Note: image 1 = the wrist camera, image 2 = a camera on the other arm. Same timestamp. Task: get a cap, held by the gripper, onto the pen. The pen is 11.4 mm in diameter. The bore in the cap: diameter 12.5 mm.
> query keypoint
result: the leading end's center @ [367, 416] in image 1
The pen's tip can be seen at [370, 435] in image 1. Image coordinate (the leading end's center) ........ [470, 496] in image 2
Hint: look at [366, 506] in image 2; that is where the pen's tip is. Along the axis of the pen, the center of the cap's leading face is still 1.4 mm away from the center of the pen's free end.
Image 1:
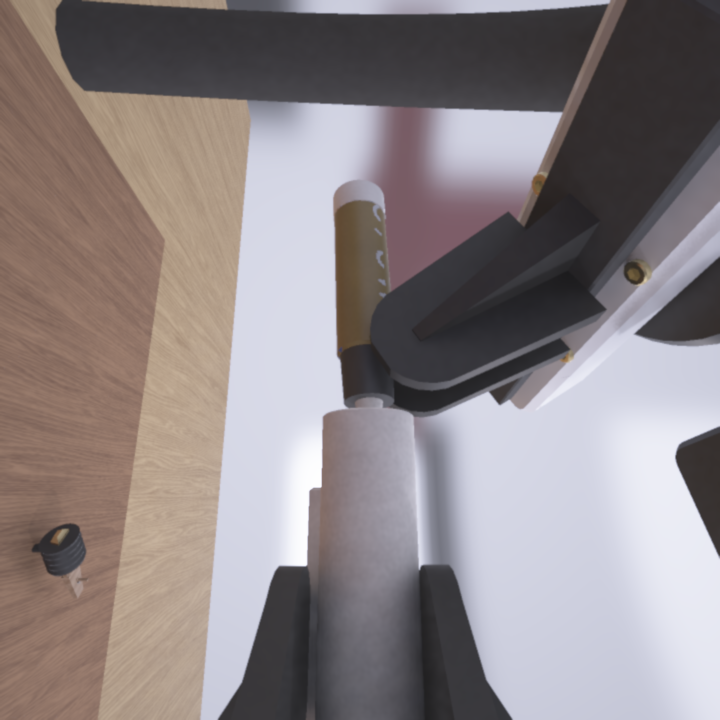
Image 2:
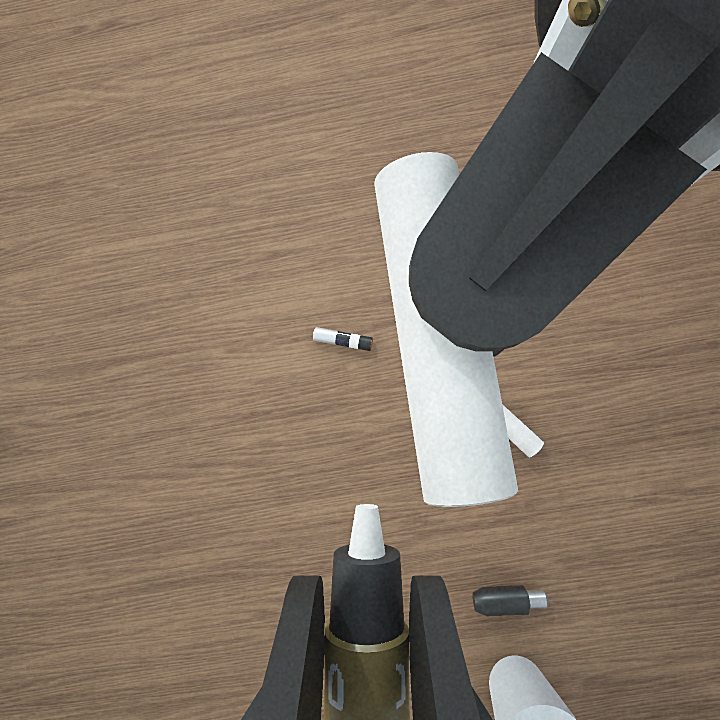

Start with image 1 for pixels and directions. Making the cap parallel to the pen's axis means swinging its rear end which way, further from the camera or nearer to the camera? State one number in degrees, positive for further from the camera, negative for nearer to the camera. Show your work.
If it were straight, the cap would be seen about 71° from end-on
It's seen about 79° from end-on
Its rear end leans 79 - 71 = 8° further from the camera, so its leading end points nearer to the camera
Final answer: -8
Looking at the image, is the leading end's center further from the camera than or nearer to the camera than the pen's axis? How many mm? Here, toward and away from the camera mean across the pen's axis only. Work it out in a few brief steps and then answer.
Image 1: leading end at [367, 416], pen at [370, 435]
Image 2: leading end at [470, 496], pen at [366, 506]
Let g be the gap along the axis, d the offset away from image 1's camera, and s the offset to the right in image 1
s ≈ -0.3 mm
In image 1 it looks -3.2 mm out along the axis: 0.96 g + 0.28 d = -3.2
In image 2 it looks 16.2 mm across the axis (right is positive): -1.0 d + 0.02 s = 16.2
Solving: g = 1.4 mm, d = -16.2 mm
Final answer: 16.2 mm nearer
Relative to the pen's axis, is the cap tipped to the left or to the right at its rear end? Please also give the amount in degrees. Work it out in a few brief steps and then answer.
Leading end at [367, 416]
30 mm back along its center line: [369, 627]
If it were straight, that would be at [378, 633]
The difference has a component of 9.6 px to the left
At about 7.34 px/mm, that's 9.6 / 7.34 = 1.3 mm
Its rear end leans asin(1.3 / 30) = 2° that way, so its leading end points to the right
Final answer: 2 deg left
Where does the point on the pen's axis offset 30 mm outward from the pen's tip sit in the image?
[379, 611]
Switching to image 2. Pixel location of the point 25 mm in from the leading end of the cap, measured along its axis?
[443, 341]
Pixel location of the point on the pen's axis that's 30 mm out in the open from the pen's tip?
[366, 316]
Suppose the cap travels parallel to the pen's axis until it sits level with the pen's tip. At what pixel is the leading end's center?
[470, 505]
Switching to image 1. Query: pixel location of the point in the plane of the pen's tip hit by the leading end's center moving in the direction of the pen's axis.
[367, 407]
